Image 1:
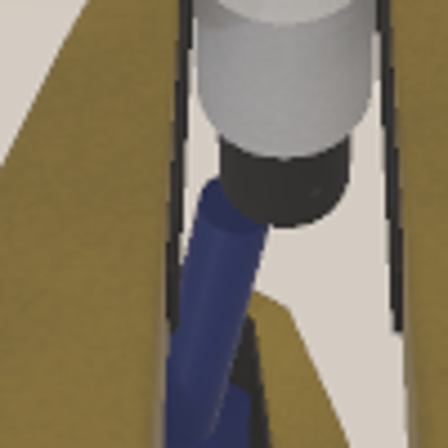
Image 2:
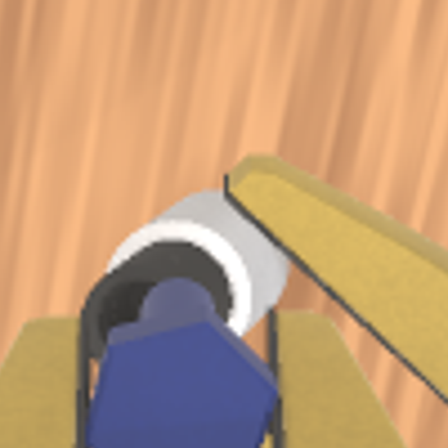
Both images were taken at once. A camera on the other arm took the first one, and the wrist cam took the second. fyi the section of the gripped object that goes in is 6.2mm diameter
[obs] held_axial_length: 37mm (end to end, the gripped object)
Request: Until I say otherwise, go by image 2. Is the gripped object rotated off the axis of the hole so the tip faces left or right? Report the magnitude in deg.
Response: left, 13 deg
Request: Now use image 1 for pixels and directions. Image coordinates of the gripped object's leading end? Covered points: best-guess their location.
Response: (236, 203)
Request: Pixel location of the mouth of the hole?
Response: (284, 173)
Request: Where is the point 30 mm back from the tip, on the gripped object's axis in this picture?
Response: (182, 415)
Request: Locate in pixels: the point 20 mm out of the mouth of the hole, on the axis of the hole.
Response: (284, 291)
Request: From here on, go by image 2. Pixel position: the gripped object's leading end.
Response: (178, 314)
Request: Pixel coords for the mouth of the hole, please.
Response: (140, 326)
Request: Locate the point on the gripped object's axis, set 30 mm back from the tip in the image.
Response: (179, 394)
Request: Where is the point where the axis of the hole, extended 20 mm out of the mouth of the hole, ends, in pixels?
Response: (78, 378)
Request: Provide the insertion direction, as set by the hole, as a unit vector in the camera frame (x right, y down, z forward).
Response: [0.20, -0.14, 0.97]
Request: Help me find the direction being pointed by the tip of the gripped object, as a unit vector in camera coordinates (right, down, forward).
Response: [-0.03, -0.13, 0.99]
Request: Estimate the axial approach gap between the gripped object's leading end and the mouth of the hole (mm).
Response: 2.4 mm
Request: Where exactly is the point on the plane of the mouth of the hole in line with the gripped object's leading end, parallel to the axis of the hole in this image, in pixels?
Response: (184, 309)
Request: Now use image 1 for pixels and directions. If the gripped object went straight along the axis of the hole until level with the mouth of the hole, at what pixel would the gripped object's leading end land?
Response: (236, 188)
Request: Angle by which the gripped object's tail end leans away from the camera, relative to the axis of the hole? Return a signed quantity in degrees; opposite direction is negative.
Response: -9
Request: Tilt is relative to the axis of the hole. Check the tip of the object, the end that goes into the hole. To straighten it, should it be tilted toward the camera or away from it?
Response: Toward the camera
